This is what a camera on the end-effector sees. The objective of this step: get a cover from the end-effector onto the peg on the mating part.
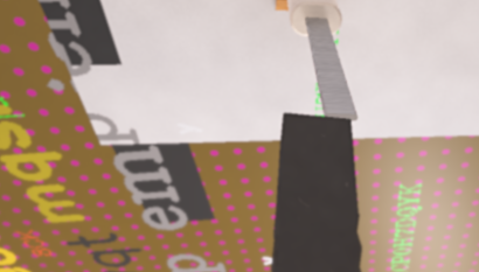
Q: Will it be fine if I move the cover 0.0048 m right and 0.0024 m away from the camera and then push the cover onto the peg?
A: No. Tilt the cover's rear end 6° right and 10° toward the camera, pivoting on its leading end. Turn it 2° counterclockwise, as seen from its rear end. Then make that move, and push it straight on.
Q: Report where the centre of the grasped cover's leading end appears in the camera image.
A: (315, 130)
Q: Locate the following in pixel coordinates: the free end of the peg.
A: (341, 117)
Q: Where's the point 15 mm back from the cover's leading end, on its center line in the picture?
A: (315, 193)
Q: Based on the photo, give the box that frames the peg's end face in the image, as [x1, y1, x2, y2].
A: [324, 113, 358, 121]
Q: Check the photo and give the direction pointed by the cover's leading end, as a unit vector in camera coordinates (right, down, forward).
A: [0.00, -0.72, 0.70]
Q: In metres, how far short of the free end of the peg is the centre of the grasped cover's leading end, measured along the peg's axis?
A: 0.0073 m
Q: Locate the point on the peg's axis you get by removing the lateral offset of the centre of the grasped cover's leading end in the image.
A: (346, 136)
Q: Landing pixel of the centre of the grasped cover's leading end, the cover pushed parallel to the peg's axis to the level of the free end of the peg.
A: (312, 110)
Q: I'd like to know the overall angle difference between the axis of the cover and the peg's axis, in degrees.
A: 12
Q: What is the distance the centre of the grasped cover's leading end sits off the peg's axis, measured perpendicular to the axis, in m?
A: 0.0053
